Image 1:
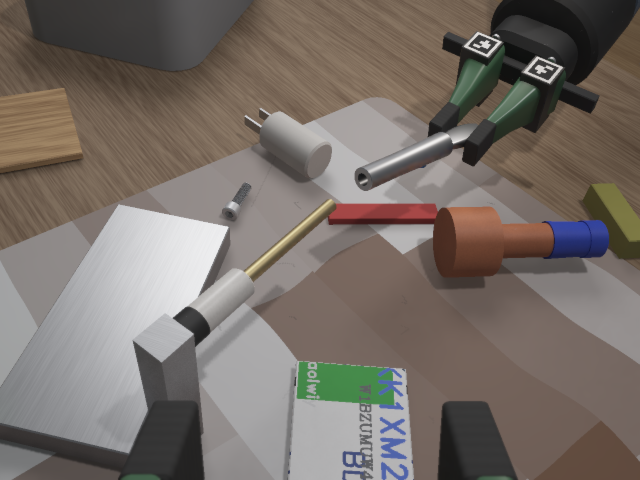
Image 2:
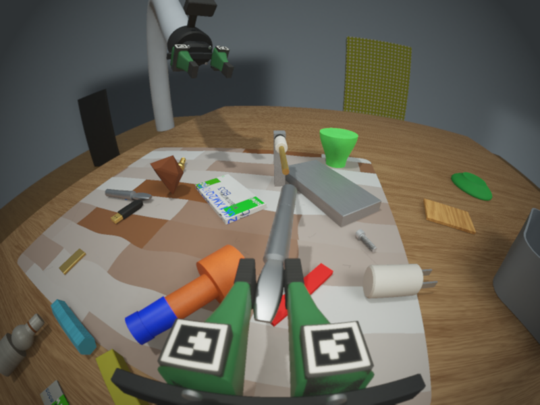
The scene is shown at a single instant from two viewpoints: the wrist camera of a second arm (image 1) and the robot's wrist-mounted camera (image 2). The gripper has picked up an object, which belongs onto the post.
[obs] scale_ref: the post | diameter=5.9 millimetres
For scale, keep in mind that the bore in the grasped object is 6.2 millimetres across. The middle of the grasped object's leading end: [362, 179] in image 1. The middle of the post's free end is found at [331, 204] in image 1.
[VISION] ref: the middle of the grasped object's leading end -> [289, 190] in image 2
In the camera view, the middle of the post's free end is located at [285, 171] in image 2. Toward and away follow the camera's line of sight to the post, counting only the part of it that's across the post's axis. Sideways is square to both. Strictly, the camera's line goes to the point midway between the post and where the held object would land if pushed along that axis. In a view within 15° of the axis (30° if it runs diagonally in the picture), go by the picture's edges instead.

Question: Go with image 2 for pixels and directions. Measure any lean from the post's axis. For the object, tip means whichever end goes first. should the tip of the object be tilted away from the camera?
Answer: yes

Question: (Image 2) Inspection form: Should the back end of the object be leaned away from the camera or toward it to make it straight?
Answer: The back end should be leaned 5° toward the camera.

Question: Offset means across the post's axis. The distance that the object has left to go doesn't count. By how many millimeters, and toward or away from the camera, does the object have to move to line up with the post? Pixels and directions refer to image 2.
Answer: 2.4 mm toward the camera.

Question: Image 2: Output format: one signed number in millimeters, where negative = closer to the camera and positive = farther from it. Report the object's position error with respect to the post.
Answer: 2.4

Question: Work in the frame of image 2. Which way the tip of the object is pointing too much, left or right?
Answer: It points too much to the right.
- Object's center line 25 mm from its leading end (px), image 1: [397, 164]
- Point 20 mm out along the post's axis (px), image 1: [356, 182]
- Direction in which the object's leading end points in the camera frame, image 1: [-0.72, 0.36, -0.59]
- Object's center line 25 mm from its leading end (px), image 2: [284, 214]
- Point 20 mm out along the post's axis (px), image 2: [287, 183]
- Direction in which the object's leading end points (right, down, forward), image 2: [0.18, -0.63, 0.76]
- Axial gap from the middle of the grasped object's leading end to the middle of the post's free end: 26.1 mm
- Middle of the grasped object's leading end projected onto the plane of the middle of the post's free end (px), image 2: [286, 174]
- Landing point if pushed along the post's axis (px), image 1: [329, 208]

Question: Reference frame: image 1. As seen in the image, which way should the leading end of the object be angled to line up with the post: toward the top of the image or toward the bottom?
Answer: bottom

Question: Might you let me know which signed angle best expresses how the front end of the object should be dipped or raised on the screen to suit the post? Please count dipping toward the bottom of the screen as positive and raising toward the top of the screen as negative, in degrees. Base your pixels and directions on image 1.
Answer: +13°
